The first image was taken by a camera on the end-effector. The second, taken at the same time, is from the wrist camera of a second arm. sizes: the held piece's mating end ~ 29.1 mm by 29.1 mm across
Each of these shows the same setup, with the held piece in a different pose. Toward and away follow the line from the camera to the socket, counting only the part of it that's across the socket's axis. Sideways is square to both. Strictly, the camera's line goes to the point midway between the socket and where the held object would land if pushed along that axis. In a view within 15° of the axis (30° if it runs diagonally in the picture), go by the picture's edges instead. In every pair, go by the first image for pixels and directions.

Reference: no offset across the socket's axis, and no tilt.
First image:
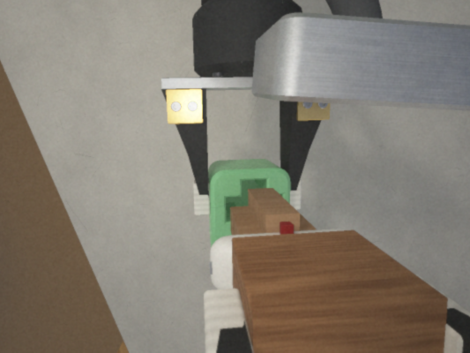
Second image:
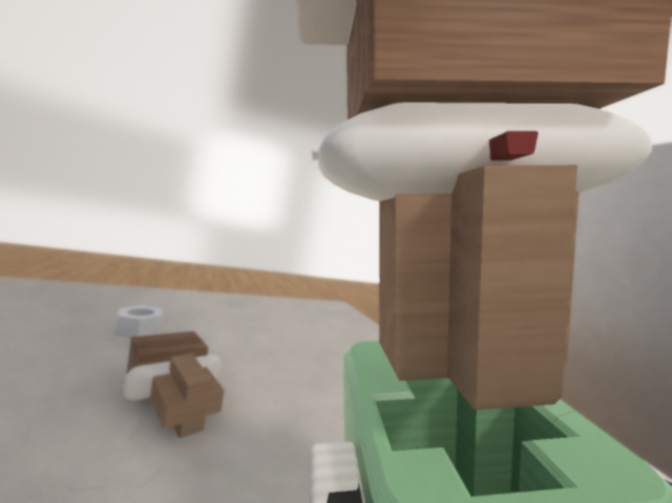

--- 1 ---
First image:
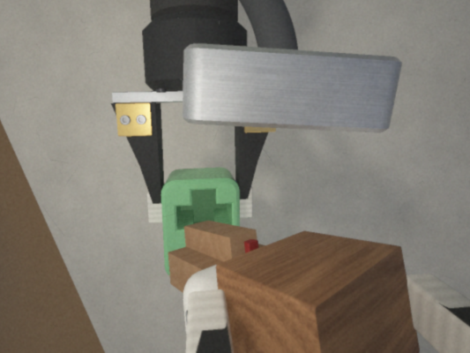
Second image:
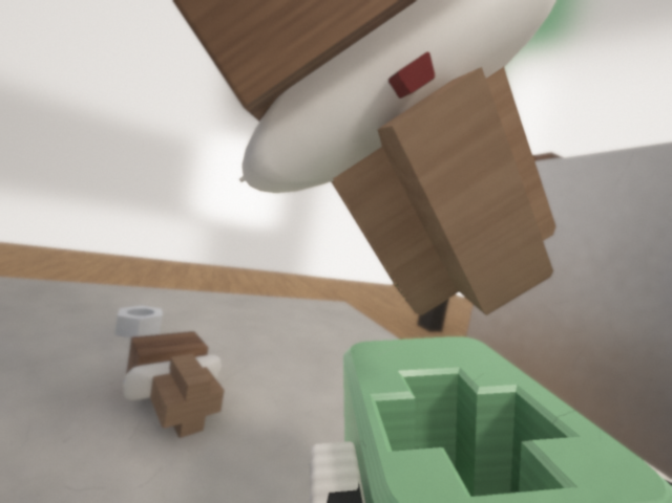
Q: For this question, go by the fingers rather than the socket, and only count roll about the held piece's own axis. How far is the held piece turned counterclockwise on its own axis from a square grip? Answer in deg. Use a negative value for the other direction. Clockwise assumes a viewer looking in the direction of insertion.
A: 4

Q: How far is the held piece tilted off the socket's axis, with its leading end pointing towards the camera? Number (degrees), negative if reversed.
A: -15

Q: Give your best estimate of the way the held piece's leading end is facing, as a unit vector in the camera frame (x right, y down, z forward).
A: [-0.58, 0.15, 0.80]

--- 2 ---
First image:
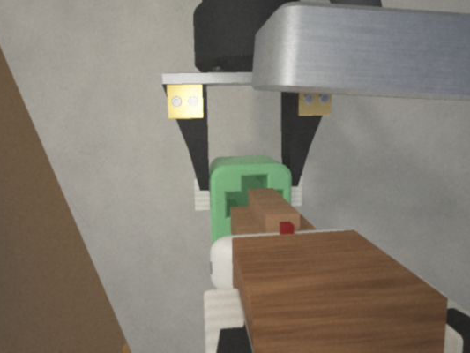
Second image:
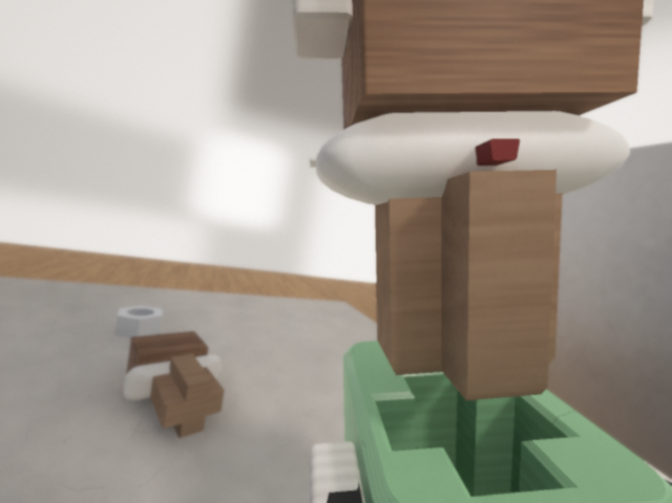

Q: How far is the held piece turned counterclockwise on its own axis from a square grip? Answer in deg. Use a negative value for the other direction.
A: 0

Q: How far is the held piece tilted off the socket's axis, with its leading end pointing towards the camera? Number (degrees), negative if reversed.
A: 1

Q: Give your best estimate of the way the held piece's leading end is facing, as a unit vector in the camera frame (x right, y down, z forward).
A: [-0.08, -0.10, 0.99]

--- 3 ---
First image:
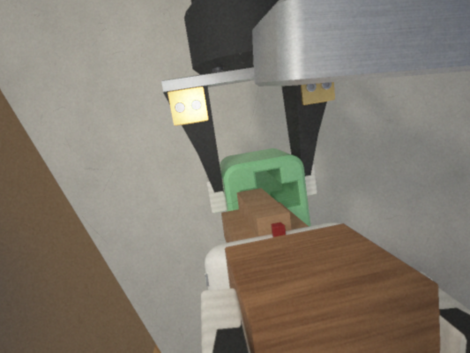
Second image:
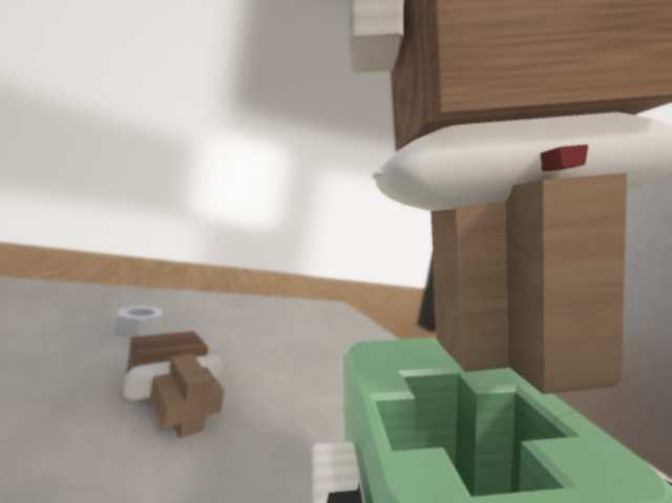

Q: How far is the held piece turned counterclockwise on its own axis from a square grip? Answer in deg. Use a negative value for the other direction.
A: 6

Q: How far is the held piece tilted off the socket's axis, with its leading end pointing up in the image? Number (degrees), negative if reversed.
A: -1

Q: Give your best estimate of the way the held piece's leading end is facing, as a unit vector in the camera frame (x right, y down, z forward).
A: [-0.14, -0.09, 0.99]

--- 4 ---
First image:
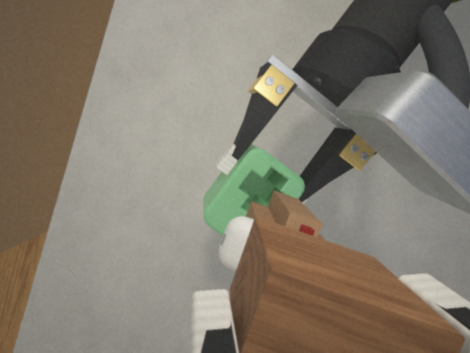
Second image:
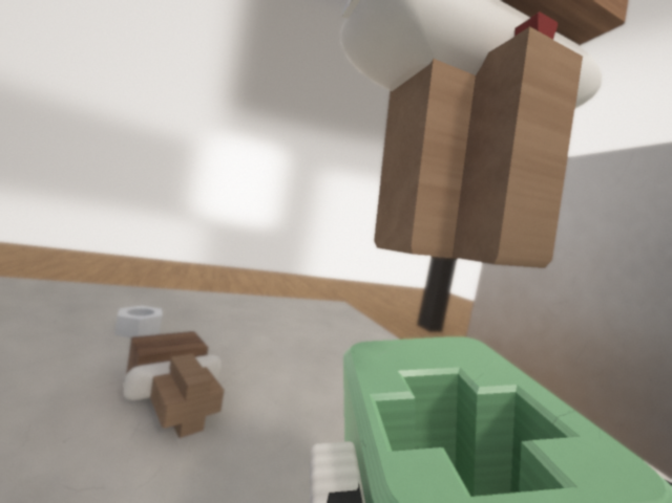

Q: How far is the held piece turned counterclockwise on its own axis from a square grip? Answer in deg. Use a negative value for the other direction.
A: -20

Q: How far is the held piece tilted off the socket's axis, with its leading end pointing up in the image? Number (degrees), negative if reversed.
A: -3

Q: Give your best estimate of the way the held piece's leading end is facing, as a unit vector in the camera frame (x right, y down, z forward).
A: [0.05, -0.06, 1.00]
